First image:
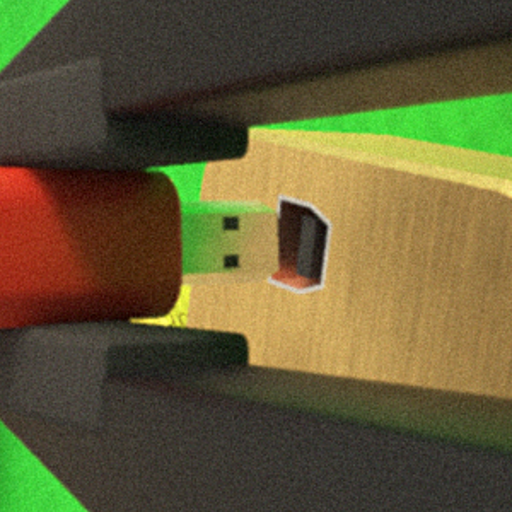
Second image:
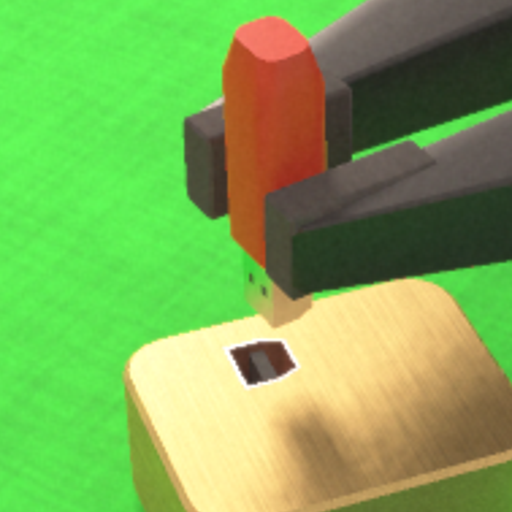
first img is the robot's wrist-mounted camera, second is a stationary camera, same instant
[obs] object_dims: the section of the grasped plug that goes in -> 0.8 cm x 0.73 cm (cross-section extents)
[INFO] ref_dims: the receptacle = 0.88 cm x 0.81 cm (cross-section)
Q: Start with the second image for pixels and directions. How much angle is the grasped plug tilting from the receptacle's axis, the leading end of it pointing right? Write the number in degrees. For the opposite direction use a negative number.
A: 0
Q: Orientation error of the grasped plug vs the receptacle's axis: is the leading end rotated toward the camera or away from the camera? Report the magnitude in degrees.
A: 1° away
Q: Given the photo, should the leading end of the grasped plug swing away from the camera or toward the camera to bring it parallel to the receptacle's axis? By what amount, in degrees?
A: 1° toward
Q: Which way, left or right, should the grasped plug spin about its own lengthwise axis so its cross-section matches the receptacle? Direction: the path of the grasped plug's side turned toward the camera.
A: Left
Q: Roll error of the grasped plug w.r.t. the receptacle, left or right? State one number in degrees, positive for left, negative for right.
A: -12
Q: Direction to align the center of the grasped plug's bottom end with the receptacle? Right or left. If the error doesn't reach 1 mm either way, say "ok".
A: Left
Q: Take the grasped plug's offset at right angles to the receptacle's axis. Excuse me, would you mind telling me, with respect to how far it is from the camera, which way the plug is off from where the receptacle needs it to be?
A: Too far from the camera
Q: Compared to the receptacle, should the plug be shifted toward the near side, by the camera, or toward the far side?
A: Toward the near side, 2.3 mm.
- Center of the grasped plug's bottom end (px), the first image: [256, 241]
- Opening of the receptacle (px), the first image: [300, 247]
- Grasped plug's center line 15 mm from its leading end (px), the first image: [125, 244]
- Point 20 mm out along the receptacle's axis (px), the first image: [136, 249]
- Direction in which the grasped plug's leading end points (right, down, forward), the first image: [0.88, -0.02, 0.47]
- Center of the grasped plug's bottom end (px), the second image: [280, 306]
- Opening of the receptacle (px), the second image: [263, 361]
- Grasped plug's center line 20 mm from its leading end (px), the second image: [277, 196]
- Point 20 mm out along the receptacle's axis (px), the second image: [259, 253]
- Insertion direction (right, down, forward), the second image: [0.03, 0.77, 0.64]
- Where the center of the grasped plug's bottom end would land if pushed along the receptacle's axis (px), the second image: [282, 350]
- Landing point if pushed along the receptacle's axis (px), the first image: [322, 241]
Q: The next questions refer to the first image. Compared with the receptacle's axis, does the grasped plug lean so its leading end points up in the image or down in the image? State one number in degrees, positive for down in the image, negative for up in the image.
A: -1
